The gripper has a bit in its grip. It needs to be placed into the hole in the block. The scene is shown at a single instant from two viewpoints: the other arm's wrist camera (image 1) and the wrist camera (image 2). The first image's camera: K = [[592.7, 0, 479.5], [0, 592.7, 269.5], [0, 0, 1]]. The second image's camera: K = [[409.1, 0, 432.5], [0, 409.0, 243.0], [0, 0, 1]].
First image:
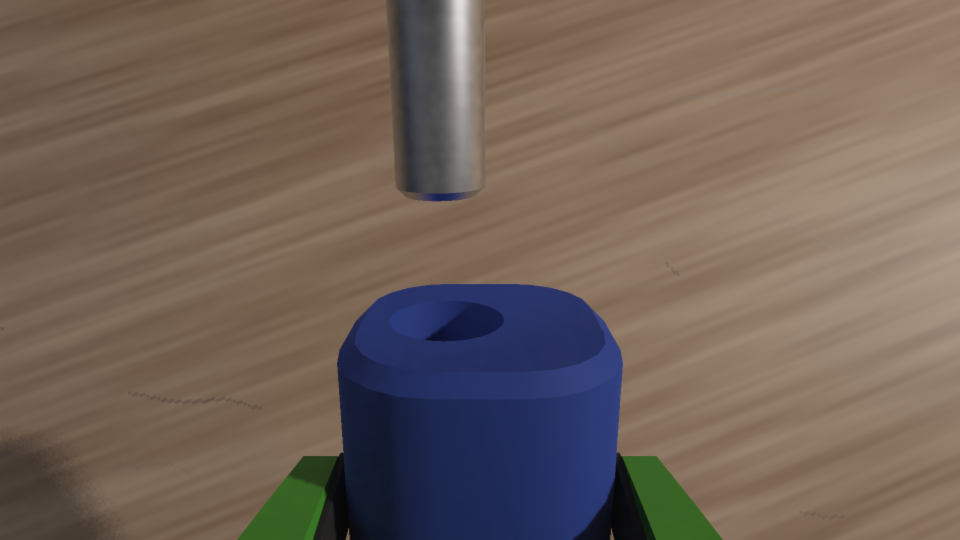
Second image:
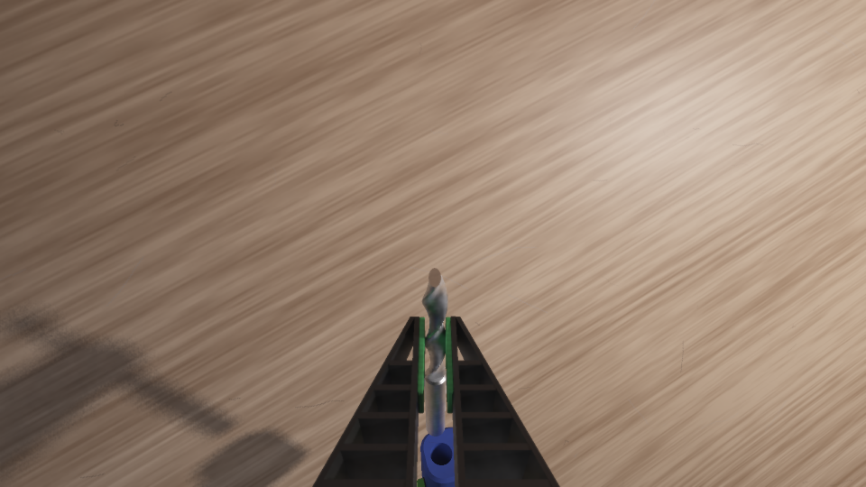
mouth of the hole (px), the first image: x=447, y=319
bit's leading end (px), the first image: x=441, y=194
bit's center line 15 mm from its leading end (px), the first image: x=436, y=29
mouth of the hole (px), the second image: x=441, y=453
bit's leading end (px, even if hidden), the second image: x=435, y=427
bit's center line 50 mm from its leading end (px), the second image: x=435, y=364
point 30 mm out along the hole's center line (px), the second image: x=441, y=419
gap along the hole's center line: 10.1 mm
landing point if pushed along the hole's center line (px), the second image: x=435, y=438
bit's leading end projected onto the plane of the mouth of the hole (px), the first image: x=442, y=293

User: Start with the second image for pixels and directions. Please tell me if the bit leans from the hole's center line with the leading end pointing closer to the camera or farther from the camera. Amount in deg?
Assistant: farther, 1.6 degrees

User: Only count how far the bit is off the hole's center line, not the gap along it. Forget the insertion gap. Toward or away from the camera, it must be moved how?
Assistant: Toward the camera

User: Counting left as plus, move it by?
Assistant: -2.7 mm

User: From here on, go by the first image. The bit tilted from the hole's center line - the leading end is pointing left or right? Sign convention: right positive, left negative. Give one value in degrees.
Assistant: 0.6
